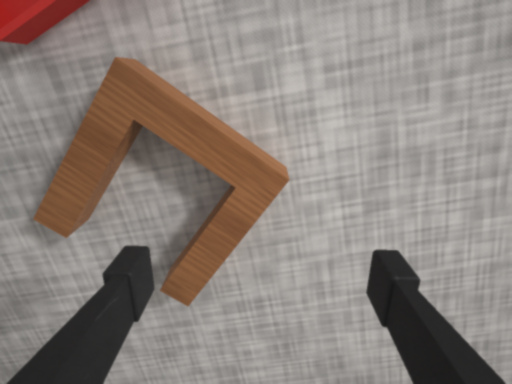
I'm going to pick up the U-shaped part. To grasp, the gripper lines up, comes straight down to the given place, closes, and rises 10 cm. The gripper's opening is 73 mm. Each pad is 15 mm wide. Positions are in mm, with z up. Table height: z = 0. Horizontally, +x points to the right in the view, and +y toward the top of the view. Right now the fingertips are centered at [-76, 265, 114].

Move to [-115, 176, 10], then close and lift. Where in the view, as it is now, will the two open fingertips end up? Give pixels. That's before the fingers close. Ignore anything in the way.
[160, 287] and [256, 289]

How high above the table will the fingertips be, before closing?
10 mm

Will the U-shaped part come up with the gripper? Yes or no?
No

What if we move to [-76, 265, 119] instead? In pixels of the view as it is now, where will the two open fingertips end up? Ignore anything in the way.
[147, 278] and [374, 282]

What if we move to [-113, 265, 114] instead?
[45, 267] and [259, 271]

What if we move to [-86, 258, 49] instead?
[174, 209] and [309, 211]

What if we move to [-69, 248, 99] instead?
[187, 283] and [369, 287]

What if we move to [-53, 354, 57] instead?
[228, 3] and [409, 4]

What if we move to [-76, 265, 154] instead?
[93, 373] and [426, 381]

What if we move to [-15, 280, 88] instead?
[321, 201] and [506, 203]
